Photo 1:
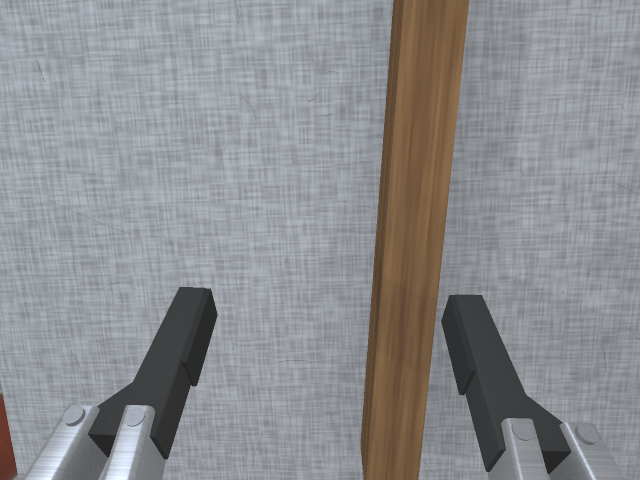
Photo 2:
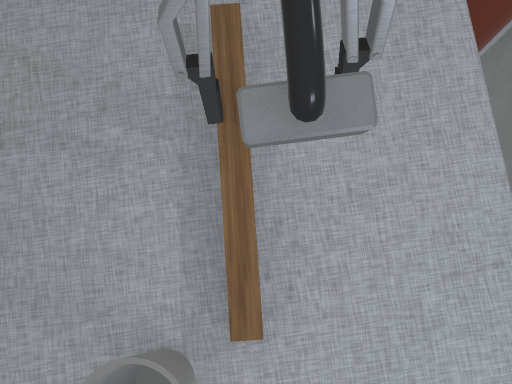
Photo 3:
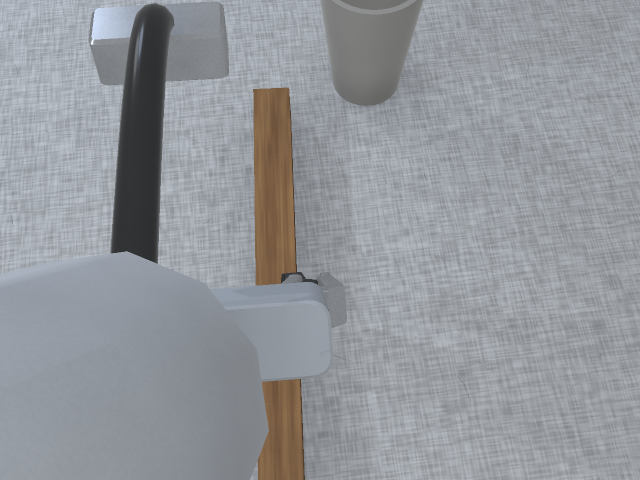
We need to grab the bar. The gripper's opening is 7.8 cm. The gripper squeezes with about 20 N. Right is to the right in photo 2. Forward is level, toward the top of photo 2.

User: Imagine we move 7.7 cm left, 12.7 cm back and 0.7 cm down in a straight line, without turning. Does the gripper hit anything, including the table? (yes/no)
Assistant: no
